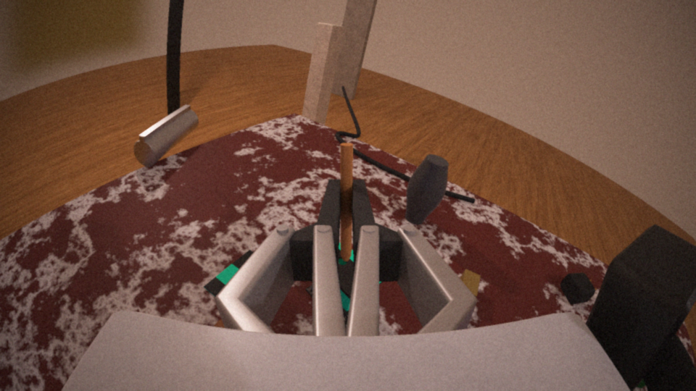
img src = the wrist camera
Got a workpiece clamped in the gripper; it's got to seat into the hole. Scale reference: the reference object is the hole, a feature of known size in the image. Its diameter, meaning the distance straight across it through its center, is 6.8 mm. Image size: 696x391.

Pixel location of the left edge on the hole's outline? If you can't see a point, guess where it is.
(336,258)
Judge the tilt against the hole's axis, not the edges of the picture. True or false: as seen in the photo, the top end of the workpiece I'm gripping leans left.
True
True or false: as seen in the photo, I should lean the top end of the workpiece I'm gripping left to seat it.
False
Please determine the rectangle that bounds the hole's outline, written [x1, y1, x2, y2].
[336, 256, 347, 264]
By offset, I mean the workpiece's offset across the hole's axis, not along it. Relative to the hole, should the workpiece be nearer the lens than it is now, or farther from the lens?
Farther
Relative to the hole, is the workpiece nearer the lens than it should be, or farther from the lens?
Nearer
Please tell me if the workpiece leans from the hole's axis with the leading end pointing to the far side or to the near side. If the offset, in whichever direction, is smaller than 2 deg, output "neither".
near side
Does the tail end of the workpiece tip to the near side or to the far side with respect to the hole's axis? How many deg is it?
9 deg to the far side
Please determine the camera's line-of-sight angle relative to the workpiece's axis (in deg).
53
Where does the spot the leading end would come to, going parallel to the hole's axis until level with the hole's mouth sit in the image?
(343,267)
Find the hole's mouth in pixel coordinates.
(342,260)
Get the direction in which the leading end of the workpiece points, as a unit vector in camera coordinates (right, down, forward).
[-0.02, 0.92, 0.39]
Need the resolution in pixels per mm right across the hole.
1.6
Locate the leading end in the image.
(345,259)
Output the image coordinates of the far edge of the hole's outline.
(343,256)
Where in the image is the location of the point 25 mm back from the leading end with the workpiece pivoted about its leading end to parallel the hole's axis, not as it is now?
(354,229)
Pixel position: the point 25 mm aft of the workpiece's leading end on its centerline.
(346,223)
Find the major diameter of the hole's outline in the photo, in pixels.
11
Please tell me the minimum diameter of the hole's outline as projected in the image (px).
8
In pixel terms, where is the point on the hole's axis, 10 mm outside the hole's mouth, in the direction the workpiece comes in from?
(345,249)
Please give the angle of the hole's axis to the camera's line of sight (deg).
44
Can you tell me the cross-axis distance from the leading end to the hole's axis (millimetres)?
6
